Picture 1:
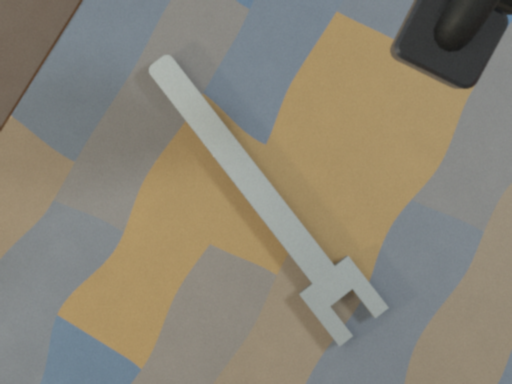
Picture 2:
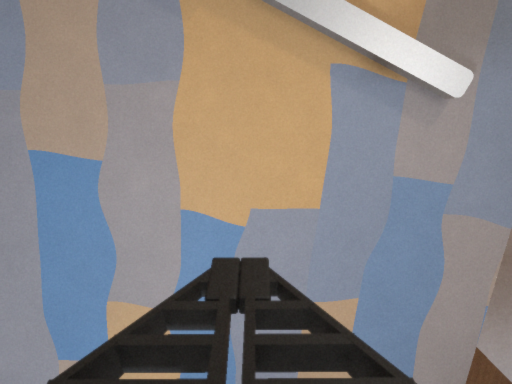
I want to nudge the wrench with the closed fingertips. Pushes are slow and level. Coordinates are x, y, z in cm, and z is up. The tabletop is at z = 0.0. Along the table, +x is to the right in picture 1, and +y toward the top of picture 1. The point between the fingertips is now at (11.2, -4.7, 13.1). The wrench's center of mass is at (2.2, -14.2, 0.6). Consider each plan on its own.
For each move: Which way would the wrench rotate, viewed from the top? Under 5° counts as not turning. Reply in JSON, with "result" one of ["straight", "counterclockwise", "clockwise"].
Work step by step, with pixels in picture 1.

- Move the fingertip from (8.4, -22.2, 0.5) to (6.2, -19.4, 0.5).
Center of mass: (268, 205)
Path: (359, 321) to (327, 280)
The line of the push goes through the center of mass.
That leaves almost no lever to turn it.
Answer: {"result": "straight"}

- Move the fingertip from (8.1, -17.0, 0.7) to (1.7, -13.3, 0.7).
Center of mass: (268, 205)
Path: (355, 246) to (261, 191)
Looking along the push, its line passes 0.5 cm right of the center of mass.
The fingertip meets that side 68° from head-on, so it slides along it, and the force ends up near the center of mass.
Answer: {"result": "straight"}
